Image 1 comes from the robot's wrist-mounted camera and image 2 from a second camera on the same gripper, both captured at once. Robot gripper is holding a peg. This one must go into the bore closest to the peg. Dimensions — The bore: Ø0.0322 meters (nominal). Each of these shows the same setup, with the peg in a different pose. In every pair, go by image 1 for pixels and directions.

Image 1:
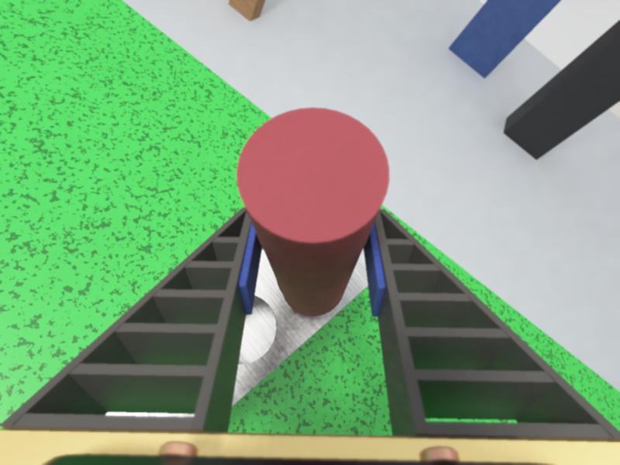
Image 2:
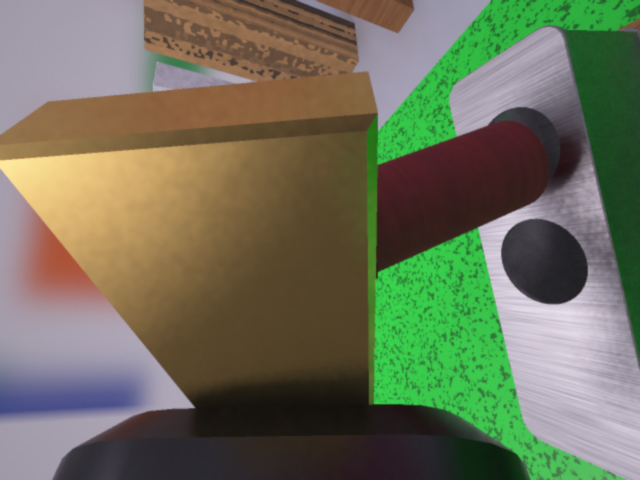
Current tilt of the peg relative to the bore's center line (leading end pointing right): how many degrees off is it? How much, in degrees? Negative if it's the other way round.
11.4
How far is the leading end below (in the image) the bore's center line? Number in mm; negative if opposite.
7
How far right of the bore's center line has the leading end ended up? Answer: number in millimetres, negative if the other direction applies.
0
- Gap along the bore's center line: 12 mm

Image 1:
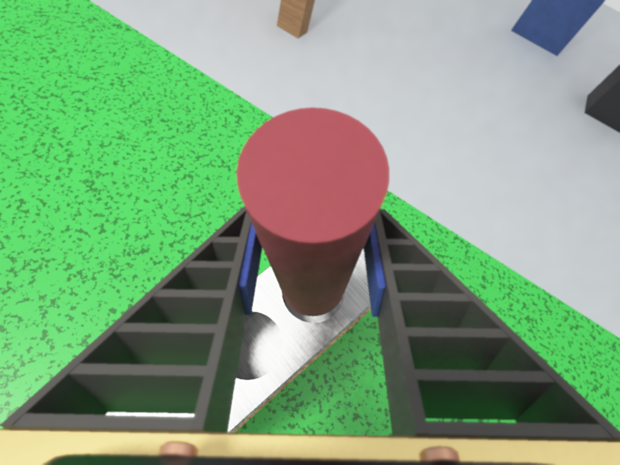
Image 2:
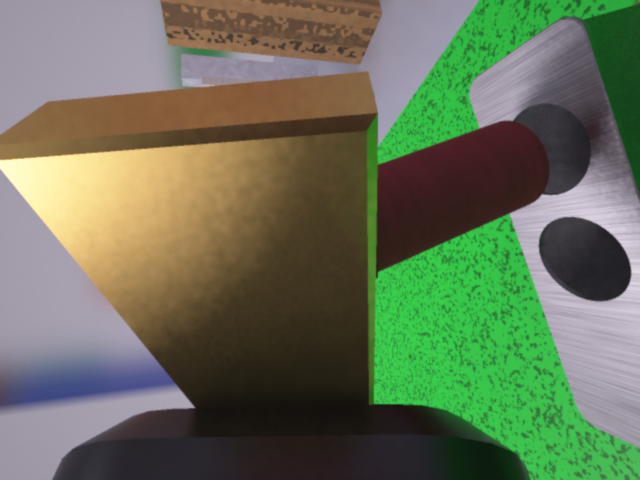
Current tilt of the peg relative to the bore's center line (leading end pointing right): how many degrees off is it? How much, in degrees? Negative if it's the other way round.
0.0
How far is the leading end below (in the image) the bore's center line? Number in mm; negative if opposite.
0
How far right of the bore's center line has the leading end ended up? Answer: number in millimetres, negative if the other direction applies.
0
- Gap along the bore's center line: 16 mm

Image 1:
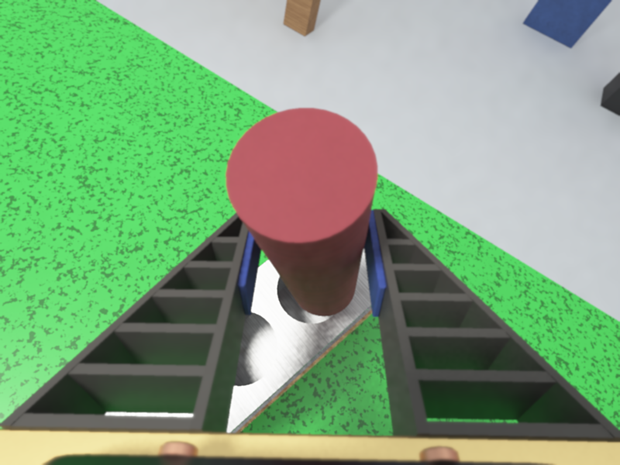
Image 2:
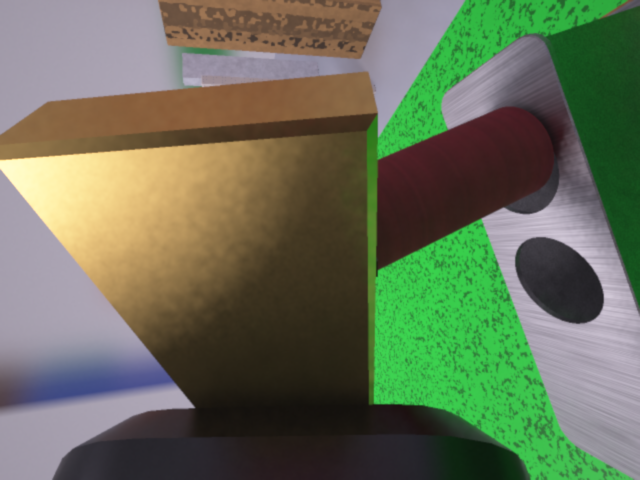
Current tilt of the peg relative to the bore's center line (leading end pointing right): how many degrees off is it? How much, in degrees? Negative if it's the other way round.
2.3
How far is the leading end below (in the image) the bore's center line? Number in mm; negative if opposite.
-2
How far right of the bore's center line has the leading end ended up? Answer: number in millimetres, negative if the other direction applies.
6
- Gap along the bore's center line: 1 mm

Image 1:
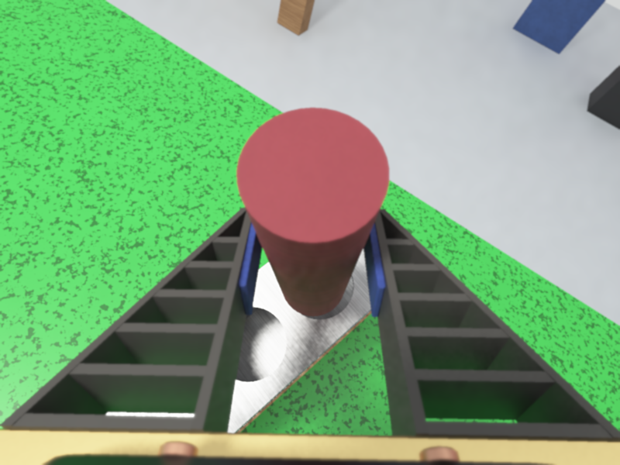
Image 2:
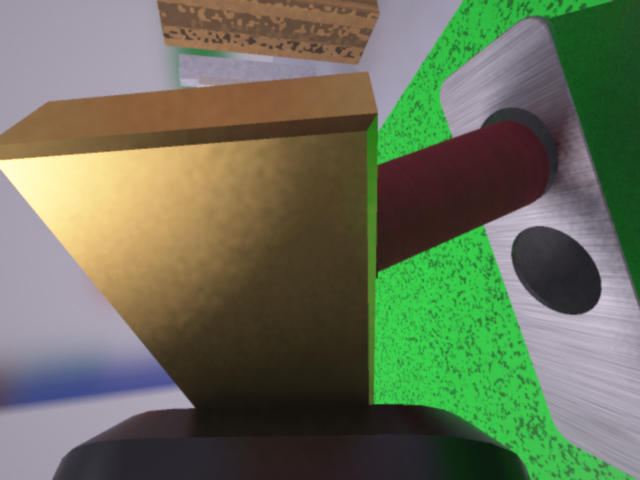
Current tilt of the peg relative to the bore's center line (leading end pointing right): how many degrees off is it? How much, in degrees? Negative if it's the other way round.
0.0
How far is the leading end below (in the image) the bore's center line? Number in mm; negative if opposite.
0
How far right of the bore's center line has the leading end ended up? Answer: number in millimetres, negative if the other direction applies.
-3
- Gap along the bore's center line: 0 mm
